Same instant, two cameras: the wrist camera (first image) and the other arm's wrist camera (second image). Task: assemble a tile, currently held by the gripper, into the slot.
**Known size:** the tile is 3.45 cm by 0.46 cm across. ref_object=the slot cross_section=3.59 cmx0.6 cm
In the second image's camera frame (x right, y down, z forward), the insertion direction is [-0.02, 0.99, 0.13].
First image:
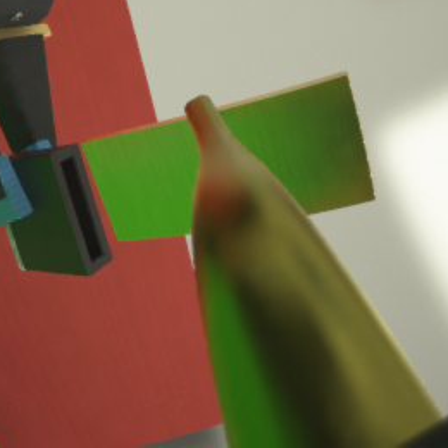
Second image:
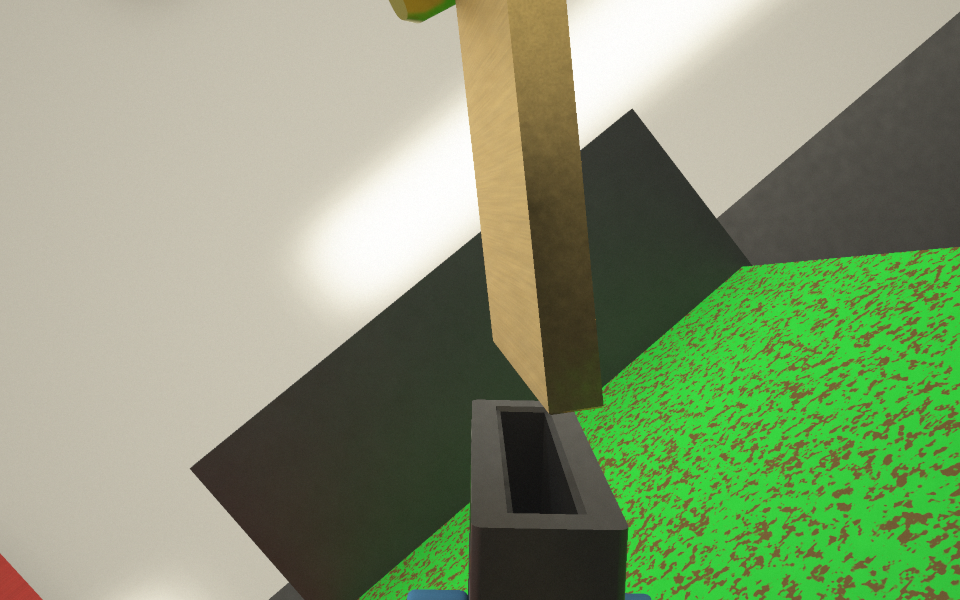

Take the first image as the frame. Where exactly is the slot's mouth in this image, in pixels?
(83, 210)
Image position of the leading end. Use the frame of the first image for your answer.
(103, 191)
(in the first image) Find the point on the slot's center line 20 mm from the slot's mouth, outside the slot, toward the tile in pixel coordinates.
(131, 207)
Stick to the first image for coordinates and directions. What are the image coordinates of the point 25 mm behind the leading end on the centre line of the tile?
(175, 179)
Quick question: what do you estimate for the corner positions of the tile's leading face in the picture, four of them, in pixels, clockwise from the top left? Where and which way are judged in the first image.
(80, 143), (87, 138), (124, 234), (118, 241)
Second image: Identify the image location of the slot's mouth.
(532, 449)
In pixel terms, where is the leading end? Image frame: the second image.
(537, 368)
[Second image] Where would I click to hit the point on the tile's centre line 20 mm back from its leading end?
(517, 176)
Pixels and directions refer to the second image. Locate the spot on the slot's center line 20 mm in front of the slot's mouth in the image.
(537, 274)
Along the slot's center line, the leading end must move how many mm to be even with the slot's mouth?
10.7 mm
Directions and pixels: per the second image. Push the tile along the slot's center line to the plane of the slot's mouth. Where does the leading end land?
(533, 467)
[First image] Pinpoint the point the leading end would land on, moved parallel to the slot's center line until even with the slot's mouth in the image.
(78, 193)
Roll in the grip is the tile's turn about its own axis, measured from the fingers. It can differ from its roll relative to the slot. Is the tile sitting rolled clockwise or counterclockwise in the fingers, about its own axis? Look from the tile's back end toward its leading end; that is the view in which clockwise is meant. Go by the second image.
Clockwise
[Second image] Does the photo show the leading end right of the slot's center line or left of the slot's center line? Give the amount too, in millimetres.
0.3 mm right
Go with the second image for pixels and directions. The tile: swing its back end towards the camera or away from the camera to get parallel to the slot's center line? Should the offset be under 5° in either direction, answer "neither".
neither
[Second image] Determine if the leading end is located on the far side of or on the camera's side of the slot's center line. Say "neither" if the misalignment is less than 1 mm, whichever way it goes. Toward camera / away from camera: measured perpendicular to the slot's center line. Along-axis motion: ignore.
Camera's side
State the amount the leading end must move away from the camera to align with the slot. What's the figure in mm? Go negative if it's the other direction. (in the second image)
+6.1
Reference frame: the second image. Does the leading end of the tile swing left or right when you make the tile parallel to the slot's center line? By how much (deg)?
8° left
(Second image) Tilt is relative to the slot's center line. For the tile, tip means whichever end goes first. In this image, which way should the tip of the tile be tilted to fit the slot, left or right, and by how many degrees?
Left, 8 degrees
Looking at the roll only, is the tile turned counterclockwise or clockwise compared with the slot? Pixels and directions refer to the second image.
Counterclockwise
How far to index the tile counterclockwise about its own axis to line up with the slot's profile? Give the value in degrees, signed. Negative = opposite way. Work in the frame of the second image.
-6
